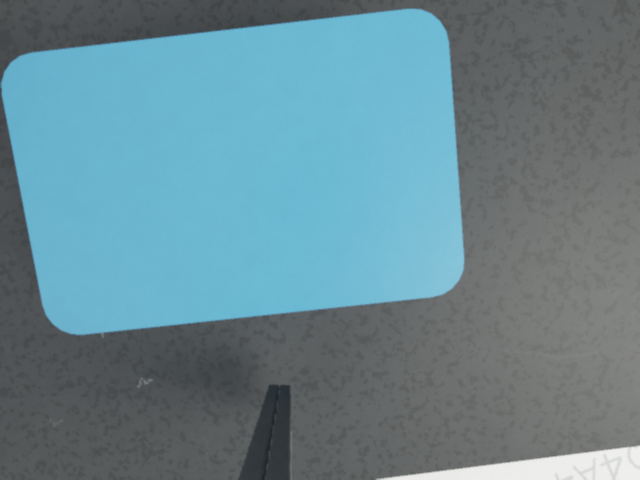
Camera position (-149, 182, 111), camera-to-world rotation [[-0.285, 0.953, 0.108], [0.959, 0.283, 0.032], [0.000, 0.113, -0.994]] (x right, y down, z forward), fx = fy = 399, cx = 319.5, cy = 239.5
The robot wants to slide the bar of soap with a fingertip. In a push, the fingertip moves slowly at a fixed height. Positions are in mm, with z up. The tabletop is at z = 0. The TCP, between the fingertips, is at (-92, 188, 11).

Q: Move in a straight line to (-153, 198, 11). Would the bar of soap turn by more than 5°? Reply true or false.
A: true

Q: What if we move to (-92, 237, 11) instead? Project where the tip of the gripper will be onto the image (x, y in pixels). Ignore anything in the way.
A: (454, 456)

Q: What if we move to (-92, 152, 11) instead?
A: (148, 371)

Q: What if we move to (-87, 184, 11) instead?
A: (260, 419)

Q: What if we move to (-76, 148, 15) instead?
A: (114, 430)

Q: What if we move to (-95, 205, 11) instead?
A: (346, 415)
